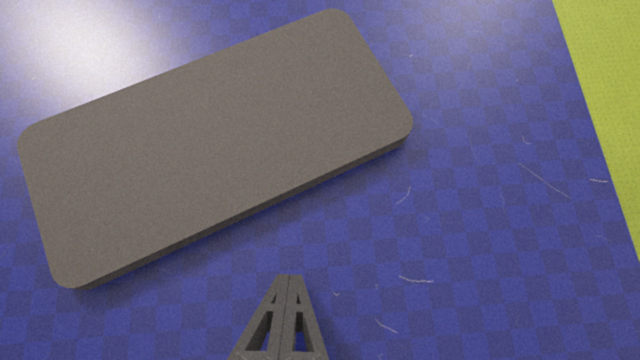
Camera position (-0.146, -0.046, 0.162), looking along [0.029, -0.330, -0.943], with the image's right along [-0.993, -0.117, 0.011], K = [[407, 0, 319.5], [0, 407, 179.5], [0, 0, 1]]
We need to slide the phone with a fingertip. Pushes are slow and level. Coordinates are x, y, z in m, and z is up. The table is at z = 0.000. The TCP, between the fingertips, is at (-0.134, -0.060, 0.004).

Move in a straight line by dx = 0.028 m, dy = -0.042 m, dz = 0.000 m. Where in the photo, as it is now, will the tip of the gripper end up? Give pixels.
(237, 168)

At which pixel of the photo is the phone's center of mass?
(220, 135)

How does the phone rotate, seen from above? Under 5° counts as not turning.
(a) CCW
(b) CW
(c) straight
c
